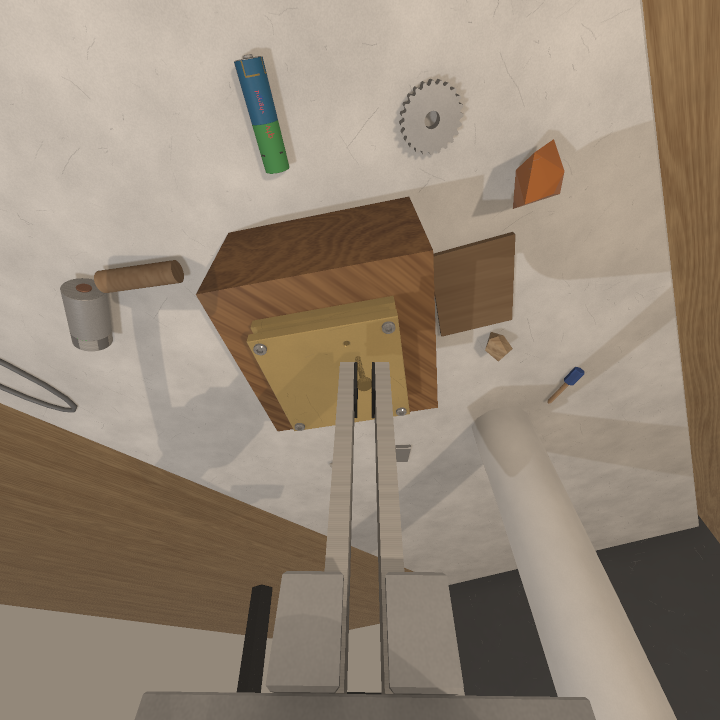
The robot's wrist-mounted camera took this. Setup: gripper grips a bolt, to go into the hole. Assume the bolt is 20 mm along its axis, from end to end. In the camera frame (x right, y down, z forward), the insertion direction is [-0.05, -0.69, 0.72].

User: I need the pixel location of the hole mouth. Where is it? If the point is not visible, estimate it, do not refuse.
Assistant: (346,343)
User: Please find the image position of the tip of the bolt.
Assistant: (357,357)
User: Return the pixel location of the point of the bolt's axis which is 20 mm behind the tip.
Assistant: (365,386)
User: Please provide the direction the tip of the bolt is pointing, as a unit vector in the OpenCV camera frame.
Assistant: [-0.18, -0.67, 0.72]
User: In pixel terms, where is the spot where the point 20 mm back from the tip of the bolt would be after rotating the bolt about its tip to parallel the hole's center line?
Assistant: (359,386)
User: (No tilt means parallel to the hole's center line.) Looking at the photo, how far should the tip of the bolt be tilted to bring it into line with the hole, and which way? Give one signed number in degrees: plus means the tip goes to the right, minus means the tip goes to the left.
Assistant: 8°
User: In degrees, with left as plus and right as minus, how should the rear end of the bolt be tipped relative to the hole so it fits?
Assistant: +8°
